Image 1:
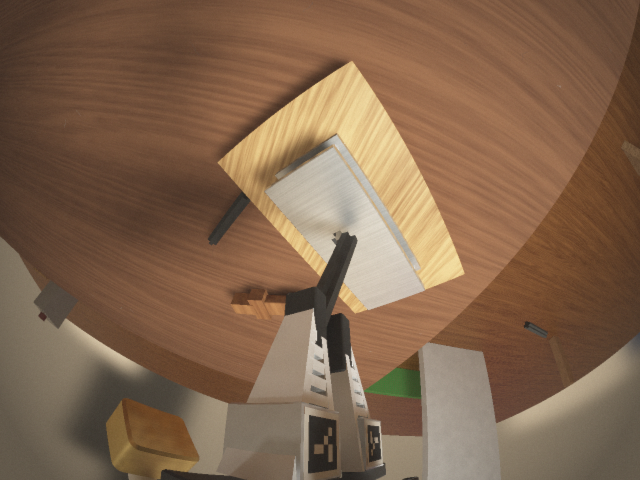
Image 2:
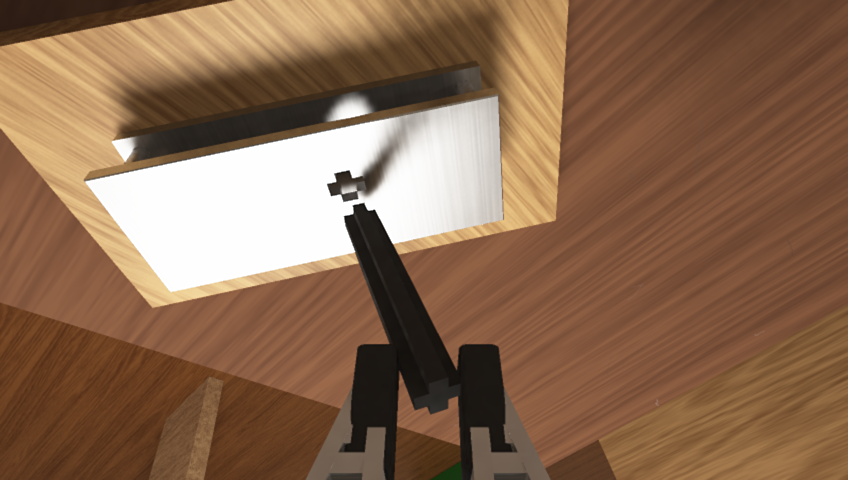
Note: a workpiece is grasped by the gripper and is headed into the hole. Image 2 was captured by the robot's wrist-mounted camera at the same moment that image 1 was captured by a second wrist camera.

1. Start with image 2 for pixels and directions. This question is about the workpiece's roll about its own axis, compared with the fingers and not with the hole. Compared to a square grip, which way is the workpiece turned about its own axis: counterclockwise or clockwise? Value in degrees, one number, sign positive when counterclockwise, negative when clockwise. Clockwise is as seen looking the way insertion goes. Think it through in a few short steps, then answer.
Across its leading end, its midline runs from [343, 220] to [376, 213]
Square in the fingers, that would run from [343, 220] to [376, 214]
So it's rolled about 2° counterclockwise
Answer: 2

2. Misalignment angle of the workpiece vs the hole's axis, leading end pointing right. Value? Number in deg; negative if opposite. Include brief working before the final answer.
Leading end at [360, 217]
50 mm back along its center line: [419, 352]
If it were straight, that would be at [372, 375]
The difference has a component of 47.2 px right
At about 5.23 px/mm, that's 47.2 / 5.23 = 9.0 mm
Its back end leans asin(9.0 / 50) = 10° that way, so its leading end points left
Answer: -10

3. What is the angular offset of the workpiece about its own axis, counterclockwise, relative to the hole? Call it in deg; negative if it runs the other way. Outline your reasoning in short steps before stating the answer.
Across its leading end, its midline runs from [343, 220] to [376, 213]
Matched to the hole, that would run from [344, 222] to [375, 212]
So it's rolled about 8° clockwise
Answer: -8

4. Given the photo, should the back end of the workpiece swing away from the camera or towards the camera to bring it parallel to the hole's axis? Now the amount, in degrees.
5° away

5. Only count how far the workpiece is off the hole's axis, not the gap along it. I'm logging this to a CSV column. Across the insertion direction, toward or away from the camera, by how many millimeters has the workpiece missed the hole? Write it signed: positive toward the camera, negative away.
-5.5

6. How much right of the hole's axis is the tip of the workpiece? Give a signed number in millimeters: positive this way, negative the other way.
3.2
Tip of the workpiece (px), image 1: [348, 240]
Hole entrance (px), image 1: [341, 238]
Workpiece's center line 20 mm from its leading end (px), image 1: [339, 262]
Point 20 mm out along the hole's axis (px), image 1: [338, 264]
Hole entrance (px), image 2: [346, 186]
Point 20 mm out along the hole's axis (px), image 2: [348, 232]
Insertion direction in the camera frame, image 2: [-0.16, -0.64, 0.75]
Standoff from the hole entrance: 7.2 mm
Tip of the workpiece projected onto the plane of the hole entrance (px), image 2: [358, 202]
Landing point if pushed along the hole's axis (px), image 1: [349, 231]

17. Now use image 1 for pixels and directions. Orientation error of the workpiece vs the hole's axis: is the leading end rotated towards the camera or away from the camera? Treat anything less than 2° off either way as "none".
Away
